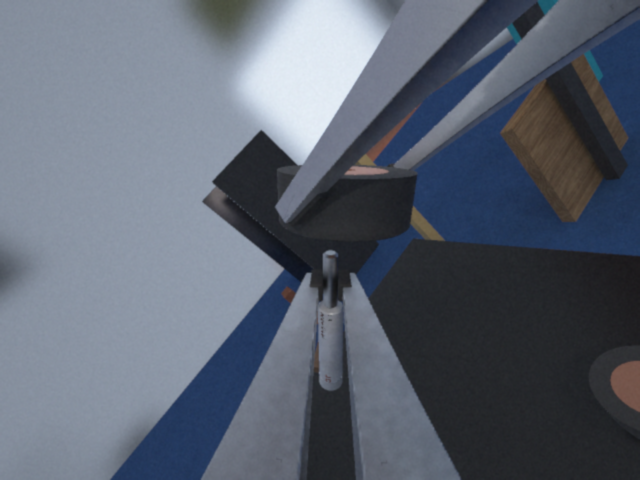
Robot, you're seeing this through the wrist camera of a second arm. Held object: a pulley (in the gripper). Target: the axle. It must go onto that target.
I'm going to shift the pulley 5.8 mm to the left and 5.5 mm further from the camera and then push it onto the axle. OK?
No. Swing the pulley's rear end 2 deg nearer to the camera, pivoting on its leading end. Then make that move, and guide it straight on.
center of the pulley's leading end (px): x=343, y=219
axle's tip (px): x=330, y=252
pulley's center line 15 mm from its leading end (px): x=345, y=185
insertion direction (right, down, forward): [0.02, 0.92, 0.38]
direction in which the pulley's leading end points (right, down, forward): [-0.02, 0.94, 0.35]
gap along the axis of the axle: 18.5 mm
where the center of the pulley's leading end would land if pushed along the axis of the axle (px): x=342, y=257
